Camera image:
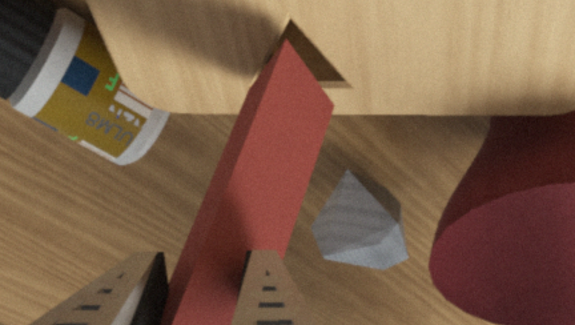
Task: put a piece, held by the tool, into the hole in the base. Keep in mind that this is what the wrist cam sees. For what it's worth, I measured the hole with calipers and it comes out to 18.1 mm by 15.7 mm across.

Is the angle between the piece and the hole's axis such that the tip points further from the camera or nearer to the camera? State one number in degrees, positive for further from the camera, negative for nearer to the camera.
-3

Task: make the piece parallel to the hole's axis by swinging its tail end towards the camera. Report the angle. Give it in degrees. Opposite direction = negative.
+3

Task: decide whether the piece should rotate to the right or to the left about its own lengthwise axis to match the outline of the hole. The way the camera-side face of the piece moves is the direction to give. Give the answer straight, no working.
Left

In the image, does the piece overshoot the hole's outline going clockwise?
Yes.

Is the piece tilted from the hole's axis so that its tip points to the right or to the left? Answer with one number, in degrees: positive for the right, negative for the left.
+9

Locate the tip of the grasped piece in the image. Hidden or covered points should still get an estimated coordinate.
[291, 75]

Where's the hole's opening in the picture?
[296, 65]

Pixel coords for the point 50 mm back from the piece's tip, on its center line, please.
[205, 299]

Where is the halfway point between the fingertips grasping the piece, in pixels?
[207, 273]

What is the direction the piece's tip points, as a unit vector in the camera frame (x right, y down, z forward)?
[0.26, -0.85, 0.46]

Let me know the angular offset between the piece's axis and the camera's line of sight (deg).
49°

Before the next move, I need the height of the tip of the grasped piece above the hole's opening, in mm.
3 mm

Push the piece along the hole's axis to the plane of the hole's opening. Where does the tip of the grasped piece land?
[292, 65]

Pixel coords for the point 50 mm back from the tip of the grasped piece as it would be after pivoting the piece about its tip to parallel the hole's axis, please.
[253, 303]
